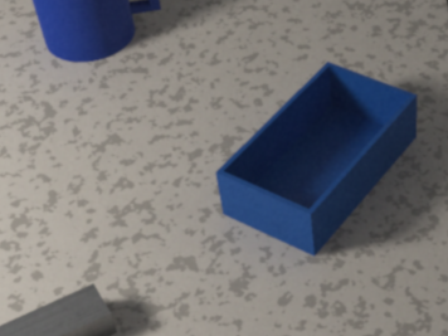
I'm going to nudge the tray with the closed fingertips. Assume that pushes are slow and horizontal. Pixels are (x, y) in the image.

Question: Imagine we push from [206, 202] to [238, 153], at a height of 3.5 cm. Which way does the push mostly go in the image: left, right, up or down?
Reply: up

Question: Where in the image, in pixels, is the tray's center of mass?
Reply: [321, 159]

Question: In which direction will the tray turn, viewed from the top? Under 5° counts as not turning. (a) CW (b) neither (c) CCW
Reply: a
